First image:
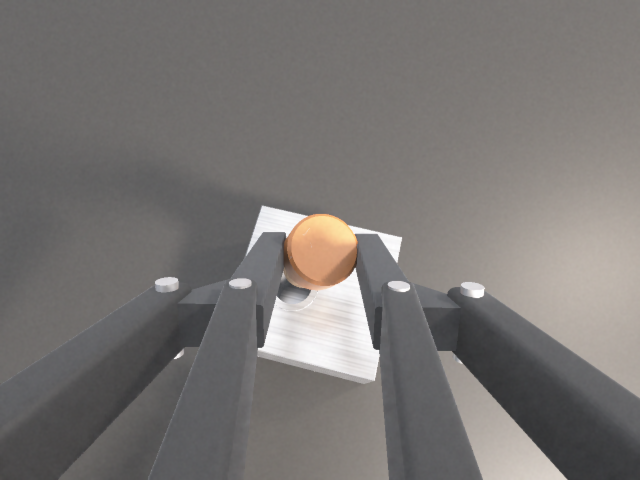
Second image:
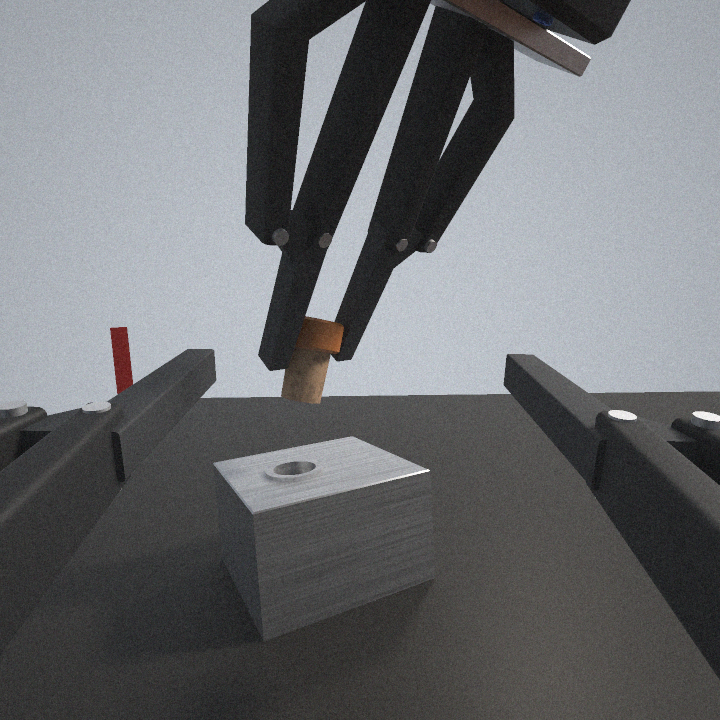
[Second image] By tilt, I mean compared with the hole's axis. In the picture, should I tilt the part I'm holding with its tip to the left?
No

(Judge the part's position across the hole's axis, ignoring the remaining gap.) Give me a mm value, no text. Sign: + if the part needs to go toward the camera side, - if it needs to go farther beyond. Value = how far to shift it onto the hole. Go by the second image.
2.9

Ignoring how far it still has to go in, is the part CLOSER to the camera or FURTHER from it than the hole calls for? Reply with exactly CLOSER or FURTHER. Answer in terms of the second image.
FURTHER

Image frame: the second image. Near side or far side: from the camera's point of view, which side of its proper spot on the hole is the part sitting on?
Far side

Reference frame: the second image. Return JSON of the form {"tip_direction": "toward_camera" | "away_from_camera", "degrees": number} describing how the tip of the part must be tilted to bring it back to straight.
{"tip_direction": "away_from_camera", "degrees": 2.7}

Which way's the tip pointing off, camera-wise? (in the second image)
Toward the camera.

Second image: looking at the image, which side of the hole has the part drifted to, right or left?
right

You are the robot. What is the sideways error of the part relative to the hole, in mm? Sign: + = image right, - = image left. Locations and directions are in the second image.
+4.2 mm

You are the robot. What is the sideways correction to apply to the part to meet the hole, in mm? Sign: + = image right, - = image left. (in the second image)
-4.2 mm
